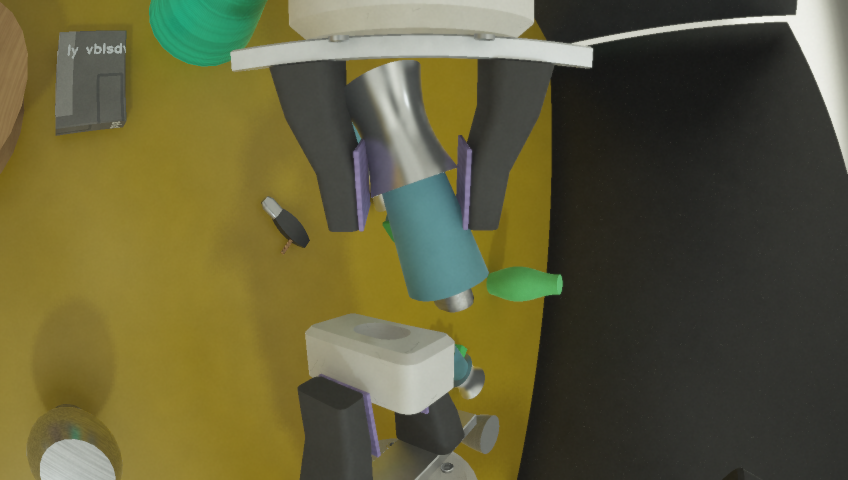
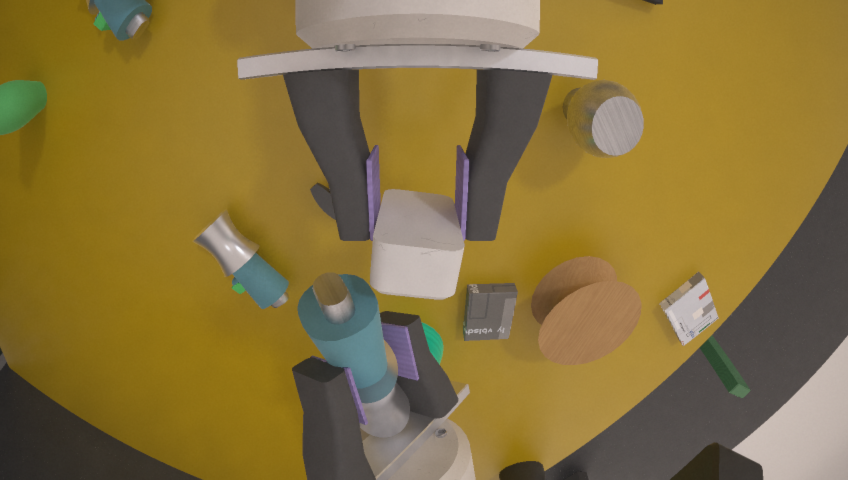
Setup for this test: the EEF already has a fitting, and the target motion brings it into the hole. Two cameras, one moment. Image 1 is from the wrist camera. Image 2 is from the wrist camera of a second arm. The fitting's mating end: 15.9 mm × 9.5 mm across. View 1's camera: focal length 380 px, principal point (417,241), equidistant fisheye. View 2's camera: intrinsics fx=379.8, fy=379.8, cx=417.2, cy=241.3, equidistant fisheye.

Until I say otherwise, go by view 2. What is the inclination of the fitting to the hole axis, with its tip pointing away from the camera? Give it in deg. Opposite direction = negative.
-13
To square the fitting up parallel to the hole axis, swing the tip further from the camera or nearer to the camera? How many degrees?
13° further
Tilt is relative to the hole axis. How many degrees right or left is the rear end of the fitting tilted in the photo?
14° right.
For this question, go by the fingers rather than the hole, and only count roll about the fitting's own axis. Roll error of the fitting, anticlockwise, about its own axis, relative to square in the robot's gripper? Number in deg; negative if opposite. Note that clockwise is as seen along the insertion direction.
+26
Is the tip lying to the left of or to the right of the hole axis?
left
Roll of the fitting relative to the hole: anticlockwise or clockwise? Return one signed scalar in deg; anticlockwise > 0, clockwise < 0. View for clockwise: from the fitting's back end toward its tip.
-29
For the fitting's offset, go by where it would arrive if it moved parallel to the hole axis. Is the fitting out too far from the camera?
No
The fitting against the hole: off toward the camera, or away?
toward the camera
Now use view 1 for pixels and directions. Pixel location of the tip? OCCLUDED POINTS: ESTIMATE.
(455,304)
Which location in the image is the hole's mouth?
(381,330)
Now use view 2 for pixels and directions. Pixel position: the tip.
(329,288)
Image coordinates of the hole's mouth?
(409,264)
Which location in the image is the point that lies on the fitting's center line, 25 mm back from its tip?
(350,339)
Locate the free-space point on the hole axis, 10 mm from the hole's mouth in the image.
(405,291)
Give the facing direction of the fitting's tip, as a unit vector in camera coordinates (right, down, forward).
[-0.11, -0.77, -0.63]
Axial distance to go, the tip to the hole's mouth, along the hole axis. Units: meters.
0.0045 m
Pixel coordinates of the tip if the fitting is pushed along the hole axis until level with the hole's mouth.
(329,275)
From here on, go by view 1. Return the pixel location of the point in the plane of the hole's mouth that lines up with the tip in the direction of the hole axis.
(455,318)
